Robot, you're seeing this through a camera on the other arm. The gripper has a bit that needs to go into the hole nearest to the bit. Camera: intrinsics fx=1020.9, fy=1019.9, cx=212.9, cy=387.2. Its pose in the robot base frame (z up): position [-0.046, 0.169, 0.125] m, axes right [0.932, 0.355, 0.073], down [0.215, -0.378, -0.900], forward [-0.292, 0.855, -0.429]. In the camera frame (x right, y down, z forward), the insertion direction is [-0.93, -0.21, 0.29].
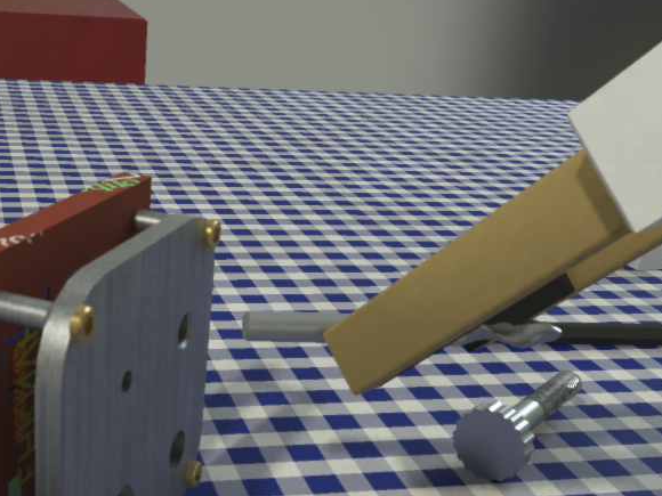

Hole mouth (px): (185, 330)
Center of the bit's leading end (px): (244, 325)
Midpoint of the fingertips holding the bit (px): (410, 339)
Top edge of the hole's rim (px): (188, 315)
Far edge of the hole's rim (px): (190, 331)
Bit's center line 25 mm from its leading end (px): (366, 329)
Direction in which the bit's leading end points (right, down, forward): [-0.99, -0.02, -0.16]
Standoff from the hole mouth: 12.7 mm
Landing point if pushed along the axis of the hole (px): (184, 313)
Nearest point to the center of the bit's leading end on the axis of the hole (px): (243, 343)
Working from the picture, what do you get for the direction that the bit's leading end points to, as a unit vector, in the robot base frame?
[-0.88, -0.48, 0.01]
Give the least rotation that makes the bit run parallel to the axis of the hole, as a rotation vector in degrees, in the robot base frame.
[0, -1, -28]
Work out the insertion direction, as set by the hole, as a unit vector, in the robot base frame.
[-1.00, 0.00, 0.00]
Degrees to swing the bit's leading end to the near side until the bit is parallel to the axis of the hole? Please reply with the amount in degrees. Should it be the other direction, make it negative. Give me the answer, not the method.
-27
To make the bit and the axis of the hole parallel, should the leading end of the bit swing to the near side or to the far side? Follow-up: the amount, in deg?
27 degrees to the far side
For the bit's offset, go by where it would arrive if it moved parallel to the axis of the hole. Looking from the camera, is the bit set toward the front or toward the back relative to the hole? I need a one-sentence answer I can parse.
It is set toward the front.
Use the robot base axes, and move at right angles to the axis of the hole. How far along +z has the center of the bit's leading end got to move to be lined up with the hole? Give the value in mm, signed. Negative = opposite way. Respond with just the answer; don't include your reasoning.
-4.1
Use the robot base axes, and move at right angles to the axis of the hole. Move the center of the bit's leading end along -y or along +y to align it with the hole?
+y
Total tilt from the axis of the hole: 28 degrees
